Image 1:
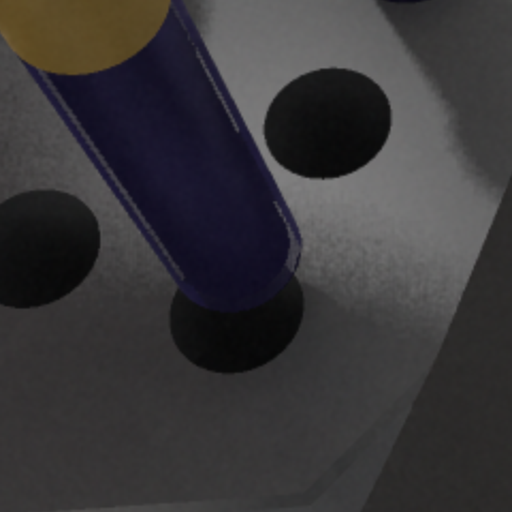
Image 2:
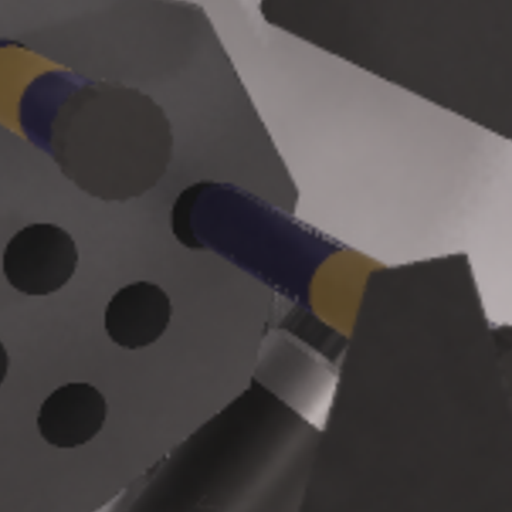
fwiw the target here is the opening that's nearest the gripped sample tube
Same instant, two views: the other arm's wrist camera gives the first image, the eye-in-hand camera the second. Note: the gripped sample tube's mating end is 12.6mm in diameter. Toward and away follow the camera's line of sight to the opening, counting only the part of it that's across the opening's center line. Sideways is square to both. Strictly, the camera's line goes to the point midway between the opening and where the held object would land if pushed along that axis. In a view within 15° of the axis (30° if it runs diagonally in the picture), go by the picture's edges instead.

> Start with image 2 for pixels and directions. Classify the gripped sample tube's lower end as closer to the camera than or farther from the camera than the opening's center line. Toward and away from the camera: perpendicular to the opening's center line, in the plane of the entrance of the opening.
closer

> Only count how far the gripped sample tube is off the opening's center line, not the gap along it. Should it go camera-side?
No.

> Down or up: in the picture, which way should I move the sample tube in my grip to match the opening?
down

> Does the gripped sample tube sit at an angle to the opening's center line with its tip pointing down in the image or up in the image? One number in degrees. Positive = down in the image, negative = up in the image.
0
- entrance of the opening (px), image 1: (236, 311)
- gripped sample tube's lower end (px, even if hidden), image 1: (239, 256)
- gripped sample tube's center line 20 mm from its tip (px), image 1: (178, 155)
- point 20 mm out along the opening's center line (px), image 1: (179, 220)
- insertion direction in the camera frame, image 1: [0.02, 0.42, 0.91]
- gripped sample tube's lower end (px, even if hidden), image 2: (218, 214)
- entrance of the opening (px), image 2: (203, 216)
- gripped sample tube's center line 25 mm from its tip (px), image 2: (285, 253)
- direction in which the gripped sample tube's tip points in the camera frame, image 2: [-0.58, -0.35, 0.73]
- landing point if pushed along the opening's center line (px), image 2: (198, 202)
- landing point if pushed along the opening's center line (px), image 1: (261, 293)
